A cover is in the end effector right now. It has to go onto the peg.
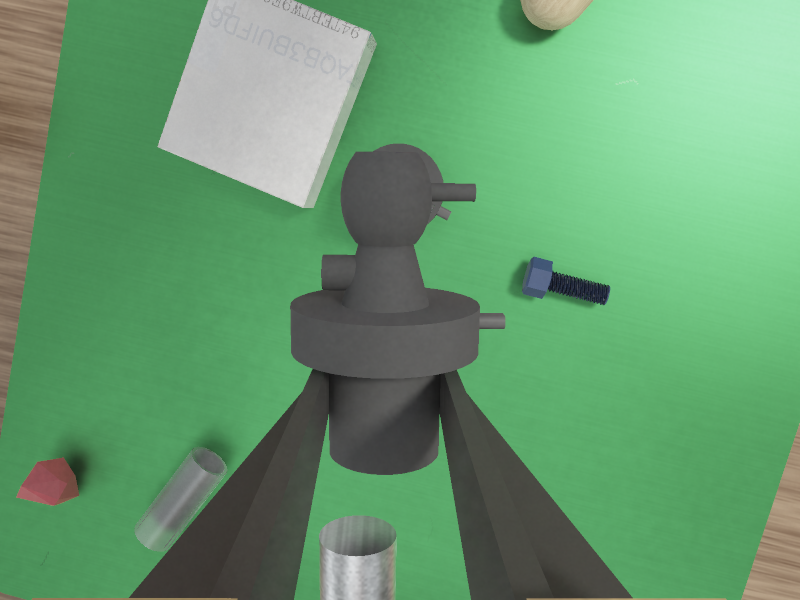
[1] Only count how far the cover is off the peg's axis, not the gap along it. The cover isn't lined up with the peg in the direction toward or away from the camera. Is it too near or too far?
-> Too far
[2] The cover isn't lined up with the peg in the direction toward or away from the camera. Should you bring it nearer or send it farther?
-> Nearer
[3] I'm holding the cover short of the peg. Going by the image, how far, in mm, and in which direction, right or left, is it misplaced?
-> 5 mm, right
